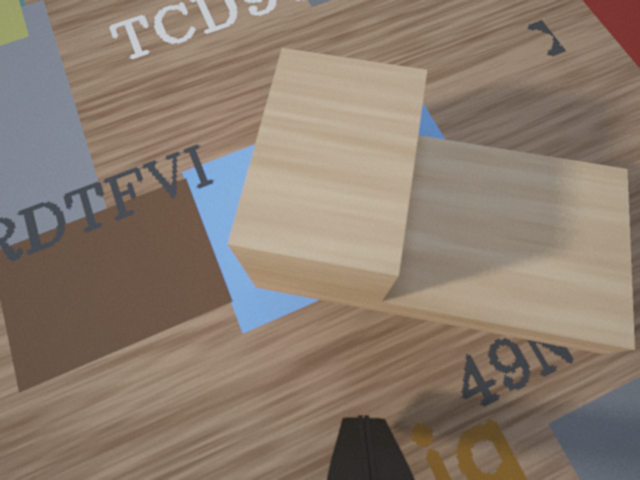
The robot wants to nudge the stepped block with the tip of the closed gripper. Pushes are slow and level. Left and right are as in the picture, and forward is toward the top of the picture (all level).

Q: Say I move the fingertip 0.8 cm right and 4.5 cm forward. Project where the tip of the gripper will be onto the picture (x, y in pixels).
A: [386, 255]

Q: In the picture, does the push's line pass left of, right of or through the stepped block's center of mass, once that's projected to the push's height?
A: Through it

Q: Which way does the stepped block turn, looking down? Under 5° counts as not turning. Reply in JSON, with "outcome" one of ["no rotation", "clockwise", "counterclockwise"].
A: {"outcome": "no rotation"}

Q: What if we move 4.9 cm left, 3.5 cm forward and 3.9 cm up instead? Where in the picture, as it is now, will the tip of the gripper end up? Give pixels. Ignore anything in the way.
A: [117, 245]

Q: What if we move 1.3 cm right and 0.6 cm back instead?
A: [417, 456]

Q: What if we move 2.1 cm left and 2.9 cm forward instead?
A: [283, 312]
